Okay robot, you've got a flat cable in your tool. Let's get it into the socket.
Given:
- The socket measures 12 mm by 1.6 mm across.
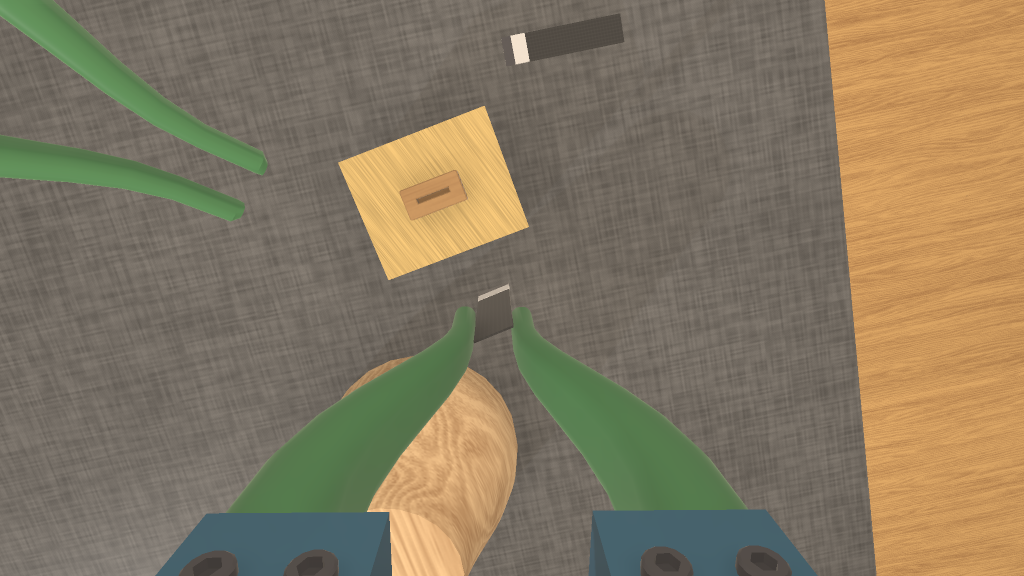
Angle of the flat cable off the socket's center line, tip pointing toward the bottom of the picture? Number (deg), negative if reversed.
-3

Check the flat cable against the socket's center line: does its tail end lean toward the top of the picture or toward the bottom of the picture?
Down

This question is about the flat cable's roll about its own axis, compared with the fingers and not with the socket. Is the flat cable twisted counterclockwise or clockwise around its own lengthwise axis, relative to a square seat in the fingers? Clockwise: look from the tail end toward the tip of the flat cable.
Counterclockwise

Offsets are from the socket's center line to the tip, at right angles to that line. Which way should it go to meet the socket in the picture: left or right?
Left

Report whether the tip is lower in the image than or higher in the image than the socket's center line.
Lower

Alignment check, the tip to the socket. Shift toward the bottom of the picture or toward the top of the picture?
Up

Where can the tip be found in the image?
(493, 288)

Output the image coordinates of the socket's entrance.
(433, 195)

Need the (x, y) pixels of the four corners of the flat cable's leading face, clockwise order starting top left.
(478, 293), (507, 281), (508, 284), (479, 296)

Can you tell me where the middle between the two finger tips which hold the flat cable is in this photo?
(493, 320)

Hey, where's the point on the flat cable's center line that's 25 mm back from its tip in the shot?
(493, 307)

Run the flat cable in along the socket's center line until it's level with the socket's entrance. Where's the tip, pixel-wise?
(493, 288)

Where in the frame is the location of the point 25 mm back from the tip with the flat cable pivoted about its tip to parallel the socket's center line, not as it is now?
(493, 303)

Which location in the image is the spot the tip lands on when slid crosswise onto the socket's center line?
(432, 195)
